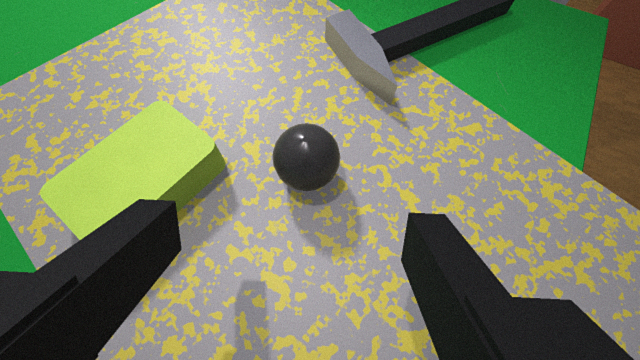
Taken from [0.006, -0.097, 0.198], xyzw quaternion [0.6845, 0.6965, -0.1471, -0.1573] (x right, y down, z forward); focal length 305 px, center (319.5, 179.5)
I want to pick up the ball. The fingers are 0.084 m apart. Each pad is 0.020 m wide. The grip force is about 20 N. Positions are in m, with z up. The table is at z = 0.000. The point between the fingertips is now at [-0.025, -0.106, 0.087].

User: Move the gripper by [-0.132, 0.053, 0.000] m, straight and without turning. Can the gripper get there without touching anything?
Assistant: Yes.

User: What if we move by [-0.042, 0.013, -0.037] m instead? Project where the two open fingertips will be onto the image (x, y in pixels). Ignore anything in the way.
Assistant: [246, 169] and [401, 177]

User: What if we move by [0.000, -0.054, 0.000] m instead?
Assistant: [33, 221] and [258, 233]

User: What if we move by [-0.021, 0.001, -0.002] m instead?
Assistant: [194, 176] and [399, 187]
